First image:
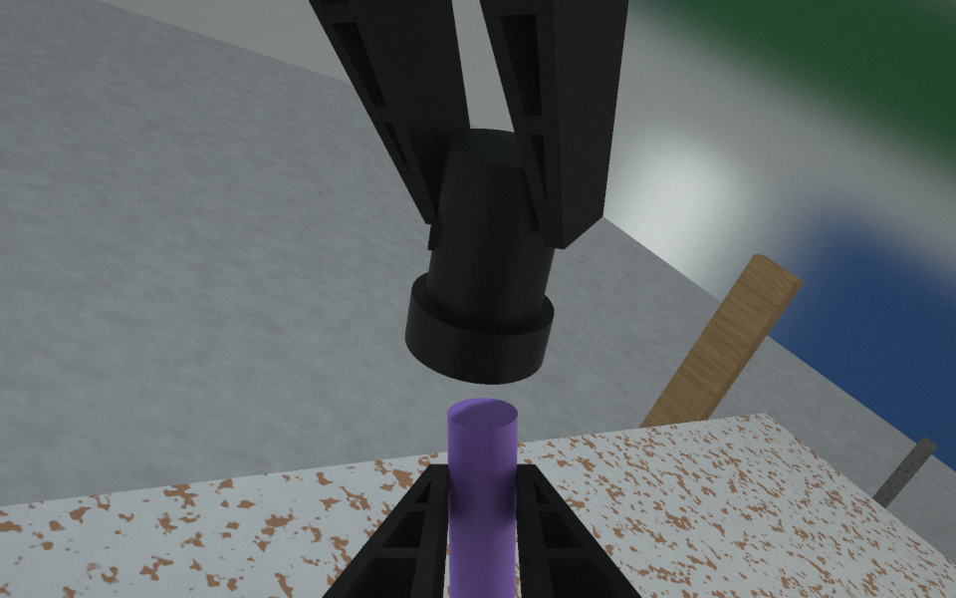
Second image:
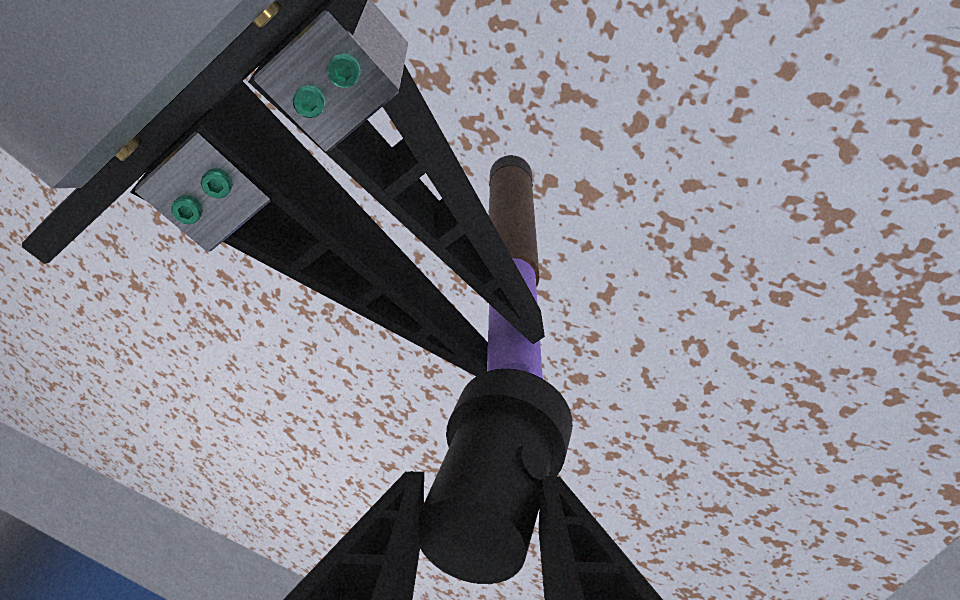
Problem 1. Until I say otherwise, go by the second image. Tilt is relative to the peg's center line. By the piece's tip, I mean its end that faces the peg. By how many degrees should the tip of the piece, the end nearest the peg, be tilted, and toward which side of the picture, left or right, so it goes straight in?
13° to the left
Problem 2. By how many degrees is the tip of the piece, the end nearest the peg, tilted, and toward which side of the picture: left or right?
13° to the right
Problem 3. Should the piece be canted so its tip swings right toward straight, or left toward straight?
Left
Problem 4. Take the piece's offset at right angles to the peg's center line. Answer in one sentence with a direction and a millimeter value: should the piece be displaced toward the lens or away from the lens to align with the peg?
It should be displaced 2 mm away from the lens.
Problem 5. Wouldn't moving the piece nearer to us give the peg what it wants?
No
